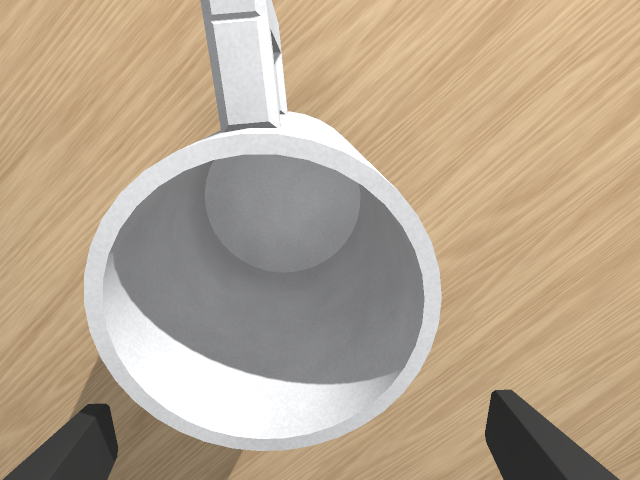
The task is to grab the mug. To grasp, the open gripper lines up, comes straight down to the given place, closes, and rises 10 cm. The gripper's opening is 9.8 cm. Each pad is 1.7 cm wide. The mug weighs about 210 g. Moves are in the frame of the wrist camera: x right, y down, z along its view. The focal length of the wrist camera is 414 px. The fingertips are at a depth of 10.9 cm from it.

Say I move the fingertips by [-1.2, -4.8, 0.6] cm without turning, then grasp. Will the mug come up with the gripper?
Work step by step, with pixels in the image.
Open fingertips: [79, 240] and [435, 234]
Their height above the table: 6.2 cm
Way in: clear.
The fingers overlap it by 3.5 cm from their tips.
Width at the pads: 6.9 cm
Once gripped, the pads press on it head-on.
Weight: about 210 g
Center of mass: [276, 211], 0.3 cm horizontally from the middle of where it's gripped
The pads can hold that.
Answer: Yes.

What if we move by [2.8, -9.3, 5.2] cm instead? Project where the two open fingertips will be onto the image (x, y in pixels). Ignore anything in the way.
[254, 121] and [504, 120]
